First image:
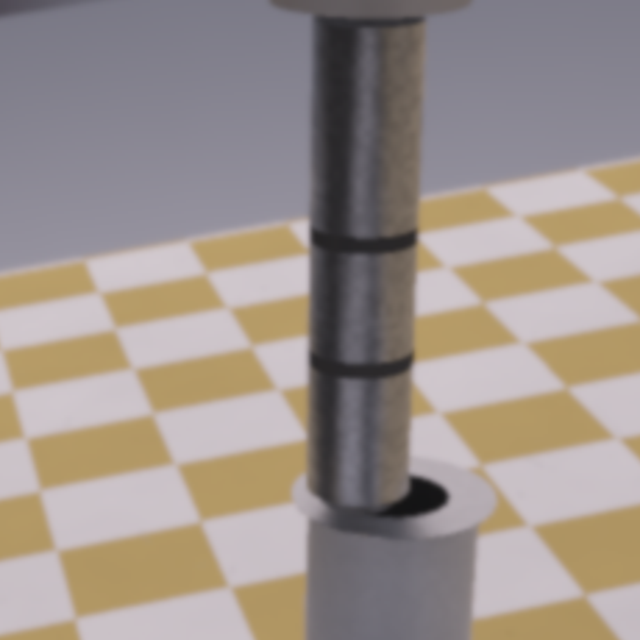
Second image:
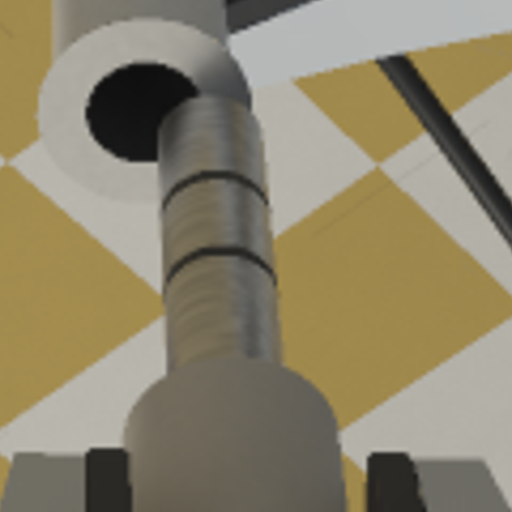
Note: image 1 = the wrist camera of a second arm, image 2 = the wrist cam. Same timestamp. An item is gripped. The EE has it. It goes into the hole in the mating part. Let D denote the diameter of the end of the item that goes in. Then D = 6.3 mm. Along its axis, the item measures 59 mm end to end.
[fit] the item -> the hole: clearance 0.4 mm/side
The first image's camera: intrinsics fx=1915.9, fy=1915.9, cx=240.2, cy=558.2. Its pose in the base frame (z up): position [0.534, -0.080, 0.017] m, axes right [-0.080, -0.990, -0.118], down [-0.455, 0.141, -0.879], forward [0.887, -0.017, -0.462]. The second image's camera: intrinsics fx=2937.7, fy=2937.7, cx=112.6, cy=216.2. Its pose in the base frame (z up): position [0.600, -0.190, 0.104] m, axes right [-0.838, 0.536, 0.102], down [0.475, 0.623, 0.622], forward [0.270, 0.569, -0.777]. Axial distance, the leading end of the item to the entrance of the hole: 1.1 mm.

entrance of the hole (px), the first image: (393, 495)
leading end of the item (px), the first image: (356, 499)
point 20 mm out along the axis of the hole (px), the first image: (407, 185)
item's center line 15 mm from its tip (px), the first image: (362, 264)
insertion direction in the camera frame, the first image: [-0.01, 0.90, 0.44]
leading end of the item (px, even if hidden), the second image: (209, 132)
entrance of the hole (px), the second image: (144, 112)
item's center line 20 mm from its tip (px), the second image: (222, 329)
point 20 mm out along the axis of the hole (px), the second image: (155, 302)
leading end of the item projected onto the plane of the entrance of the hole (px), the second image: (208, 123)
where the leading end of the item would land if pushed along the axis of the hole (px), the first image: (356, 515)

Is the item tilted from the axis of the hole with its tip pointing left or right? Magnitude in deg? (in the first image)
0.5 deg right

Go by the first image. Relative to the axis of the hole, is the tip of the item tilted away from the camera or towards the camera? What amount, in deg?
1.0 deg towards

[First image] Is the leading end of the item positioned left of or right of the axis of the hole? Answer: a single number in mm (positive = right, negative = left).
-2.3

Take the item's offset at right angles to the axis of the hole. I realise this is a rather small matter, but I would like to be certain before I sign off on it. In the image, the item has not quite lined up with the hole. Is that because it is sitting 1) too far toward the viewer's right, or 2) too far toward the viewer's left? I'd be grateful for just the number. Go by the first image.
2

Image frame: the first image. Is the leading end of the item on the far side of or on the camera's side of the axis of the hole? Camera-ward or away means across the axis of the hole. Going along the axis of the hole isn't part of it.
camera's side
